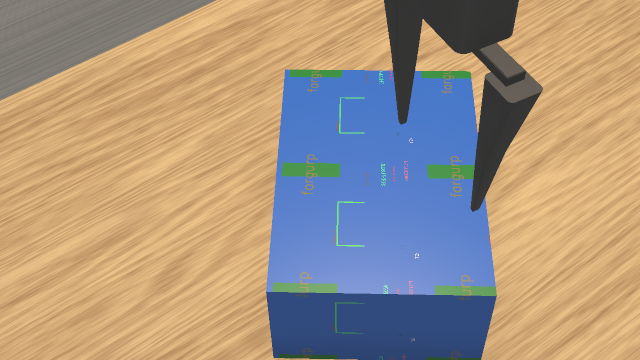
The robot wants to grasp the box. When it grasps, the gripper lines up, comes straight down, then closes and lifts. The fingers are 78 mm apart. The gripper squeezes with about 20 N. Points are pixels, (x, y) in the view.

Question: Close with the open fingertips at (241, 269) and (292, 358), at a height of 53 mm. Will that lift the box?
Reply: No

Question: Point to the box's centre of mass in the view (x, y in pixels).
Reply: (377, 207)
